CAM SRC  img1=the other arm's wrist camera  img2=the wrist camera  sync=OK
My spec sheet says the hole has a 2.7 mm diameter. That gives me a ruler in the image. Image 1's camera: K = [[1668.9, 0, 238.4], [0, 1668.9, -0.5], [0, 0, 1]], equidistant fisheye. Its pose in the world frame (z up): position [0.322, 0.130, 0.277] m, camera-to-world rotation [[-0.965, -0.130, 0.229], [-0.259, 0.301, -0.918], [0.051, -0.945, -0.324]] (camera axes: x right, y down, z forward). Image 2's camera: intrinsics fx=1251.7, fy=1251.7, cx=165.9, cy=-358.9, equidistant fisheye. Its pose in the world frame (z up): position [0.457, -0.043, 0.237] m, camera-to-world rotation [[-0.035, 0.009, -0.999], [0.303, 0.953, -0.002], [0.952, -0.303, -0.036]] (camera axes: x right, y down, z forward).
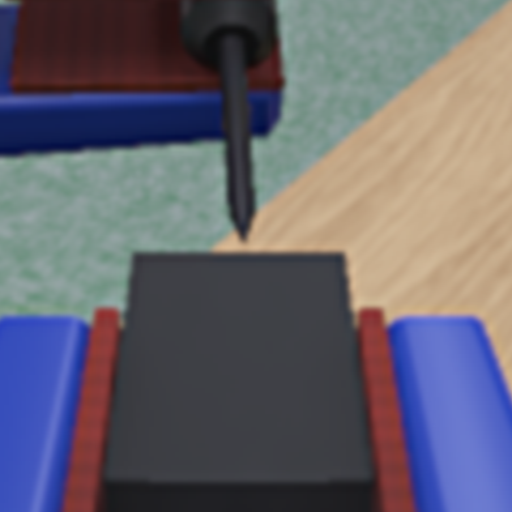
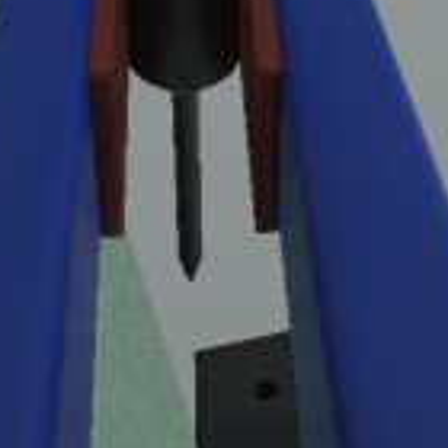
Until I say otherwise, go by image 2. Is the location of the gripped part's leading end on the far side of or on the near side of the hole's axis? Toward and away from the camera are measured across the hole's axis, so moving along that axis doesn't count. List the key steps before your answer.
Image 2: leading end at (191, 281), hole at (265, 390)
Image 1: leading end at (244, 241), hole at (207, 305)
Let g be the gap along the axis, d the offset away from image 2's camera, and s the offset to the right in image 2
s ≈ -2.1 mm
In image 2 it looks 12.8 mm out along the axis: 0.66 g + 0.75 d + 0.01 s = 12.8
In image 1 it looks 2.7 mm across the axis (right is positive): 0.97 d + 0.23 s = 2.7
Solving: g = 15.7 mm, d = 3.3 mm
=> far side
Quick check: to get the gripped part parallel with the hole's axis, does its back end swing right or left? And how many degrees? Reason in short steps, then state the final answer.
Leading end at (191, 281)
30 mm back along its center line: (183, 38)
If it were straight, that would be at (83, 42)
The difference has a component of 92.9 px right
At about 11.99 px/mm, that's 92.9 / 11.99 = 7.7 mm
Its back end leans asin(7.7 / 30) = 15° that way, so its leading end points left
=> left, 15°
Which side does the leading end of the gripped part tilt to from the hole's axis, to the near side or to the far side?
far side
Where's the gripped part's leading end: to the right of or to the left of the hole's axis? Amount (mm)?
left, 2.1 mm
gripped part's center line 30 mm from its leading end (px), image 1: (229, 20)
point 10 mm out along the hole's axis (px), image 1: (210, 240)
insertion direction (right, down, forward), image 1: [0.00, 0.32, -0.95]
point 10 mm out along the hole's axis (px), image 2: (238, 330)
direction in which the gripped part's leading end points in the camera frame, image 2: [0.03, 0.95, 0.31]
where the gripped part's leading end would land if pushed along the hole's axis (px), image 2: (237, 378)
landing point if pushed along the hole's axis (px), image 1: (244, 341)
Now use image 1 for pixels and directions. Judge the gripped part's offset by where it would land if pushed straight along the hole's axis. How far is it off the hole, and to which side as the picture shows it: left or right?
2.6 mm to the right
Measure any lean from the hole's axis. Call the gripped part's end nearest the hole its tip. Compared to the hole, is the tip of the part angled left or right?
Right.
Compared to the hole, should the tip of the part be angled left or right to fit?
Left.
